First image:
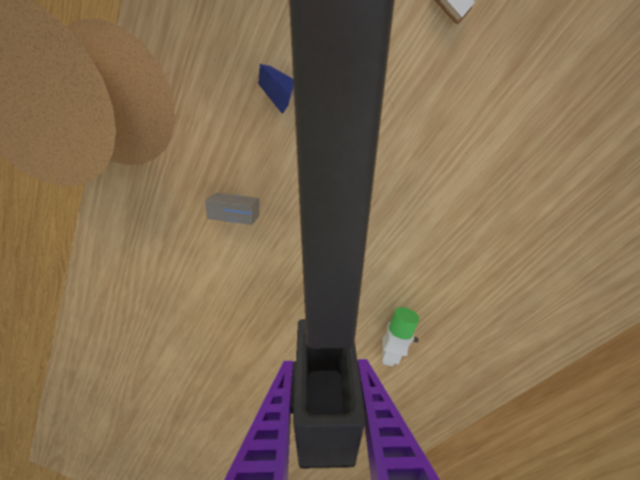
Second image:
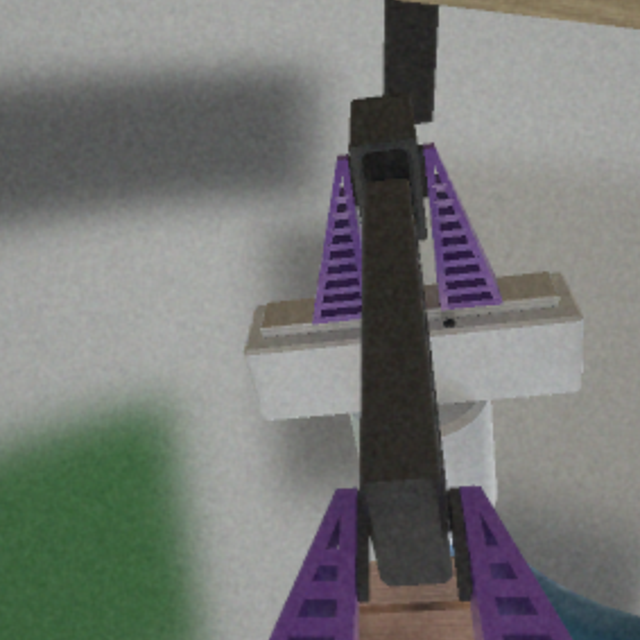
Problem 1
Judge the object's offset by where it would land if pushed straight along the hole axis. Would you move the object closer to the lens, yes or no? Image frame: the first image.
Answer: Yes
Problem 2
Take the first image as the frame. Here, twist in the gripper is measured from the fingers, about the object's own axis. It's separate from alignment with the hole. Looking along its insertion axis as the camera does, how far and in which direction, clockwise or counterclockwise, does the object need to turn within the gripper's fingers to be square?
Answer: It needs to turn 6° clockwise in the fingers.
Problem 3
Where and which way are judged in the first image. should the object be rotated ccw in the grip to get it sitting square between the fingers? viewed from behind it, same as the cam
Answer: no
